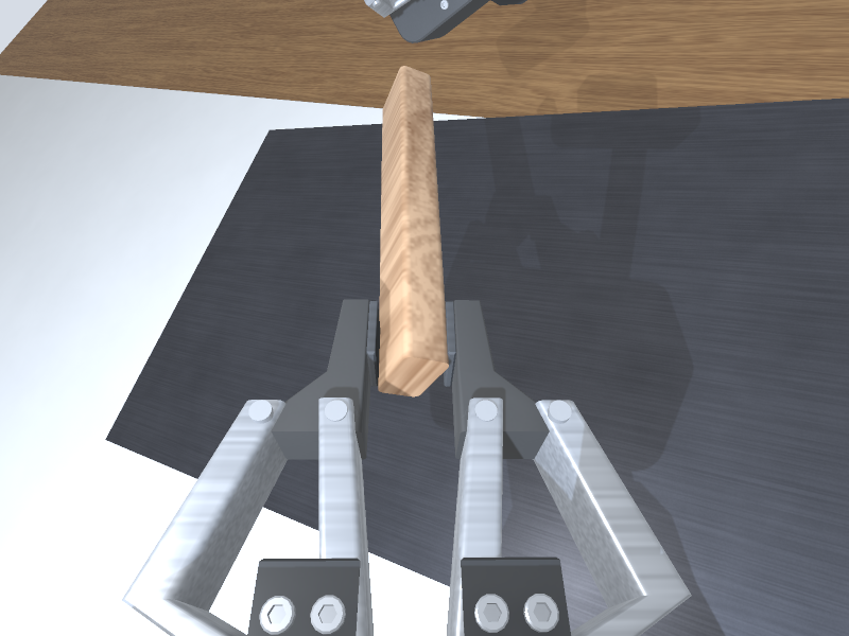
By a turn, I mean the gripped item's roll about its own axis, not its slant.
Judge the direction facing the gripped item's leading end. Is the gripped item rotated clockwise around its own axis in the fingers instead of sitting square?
No
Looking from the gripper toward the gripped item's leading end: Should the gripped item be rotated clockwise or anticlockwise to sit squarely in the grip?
Anticlockwise
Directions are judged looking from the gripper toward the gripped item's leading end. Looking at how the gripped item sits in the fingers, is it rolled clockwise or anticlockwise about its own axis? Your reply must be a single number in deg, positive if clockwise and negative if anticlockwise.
22
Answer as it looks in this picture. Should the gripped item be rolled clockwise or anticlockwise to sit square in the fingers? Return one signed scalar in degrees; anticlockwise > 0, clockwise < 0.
22
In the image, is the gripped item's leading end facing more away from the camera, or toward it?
Away
